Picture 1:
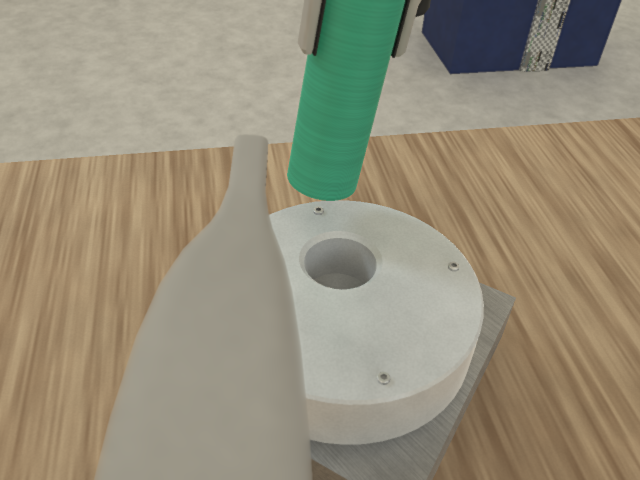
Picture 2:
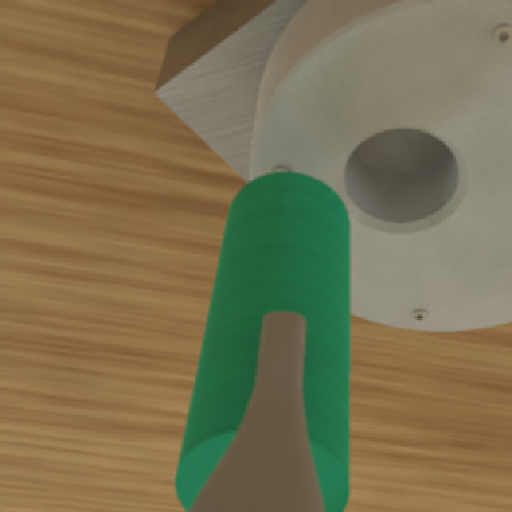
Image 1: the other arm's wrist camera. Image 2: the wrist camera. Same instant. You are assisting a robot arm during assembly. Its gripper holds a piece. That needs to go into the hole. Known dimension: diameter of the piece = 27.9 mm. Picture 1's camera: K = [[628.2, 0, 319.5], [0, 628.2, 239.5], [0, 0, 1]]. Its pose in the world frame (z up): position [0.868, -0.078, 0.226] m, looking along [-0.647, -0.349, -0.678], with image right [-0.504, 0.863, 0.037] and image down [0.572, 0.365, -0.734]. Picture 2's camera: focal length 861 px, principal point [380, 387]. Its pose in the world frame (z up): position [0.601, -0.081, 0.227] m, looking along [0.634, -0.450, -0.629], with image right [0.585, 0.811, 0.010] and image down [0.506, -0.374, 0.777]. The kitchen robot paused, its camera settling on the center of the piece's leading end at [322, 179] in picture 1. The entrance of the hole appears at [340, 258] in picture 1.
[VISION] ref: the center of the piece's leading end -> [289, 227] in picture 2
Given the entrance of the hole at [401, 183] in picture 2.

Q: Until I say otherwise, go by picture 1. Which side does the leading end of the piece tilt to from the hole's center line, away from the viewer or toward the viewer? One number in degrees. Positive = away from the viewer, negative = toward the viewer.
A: -3
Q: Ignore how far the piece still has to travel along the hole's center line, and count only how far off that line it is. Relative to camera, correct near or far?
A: Near
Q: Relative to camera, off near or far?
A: Far
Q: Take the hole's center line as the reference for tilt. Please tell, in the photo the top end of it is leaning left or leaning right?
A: right
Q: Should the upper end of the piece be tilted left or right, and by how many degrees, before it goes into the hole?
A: Left, 8 degrees
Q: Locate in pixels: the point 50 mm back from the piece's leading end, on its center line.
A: [347, 60]
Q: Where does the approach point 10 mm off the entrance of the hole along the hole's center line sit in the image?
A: [342, 239]
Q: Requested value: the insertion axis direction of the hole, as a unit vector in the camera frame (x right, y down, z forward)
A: [-0.04, 0.73, 0.68]
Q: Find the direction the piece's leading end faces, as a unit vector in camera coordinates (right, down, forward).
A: [-0.17, 0.75, 0.63]
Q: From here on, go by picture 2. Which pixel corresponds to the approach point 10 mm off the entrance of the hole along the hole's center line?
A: [402, 209]
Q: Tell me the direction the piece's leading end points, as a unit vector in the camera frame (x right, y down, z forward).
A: [-0.02, -0.68, 0.73]
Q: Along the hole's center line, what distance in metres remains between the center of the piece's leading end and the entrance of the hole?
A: 0.0192 m
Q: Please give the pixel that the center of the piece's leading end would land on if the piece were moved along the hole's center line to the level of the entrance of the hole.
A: [293, 174]
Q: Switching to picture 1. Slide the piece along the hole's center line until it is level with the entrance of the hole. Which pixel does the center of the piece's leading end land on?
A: [320, 216]
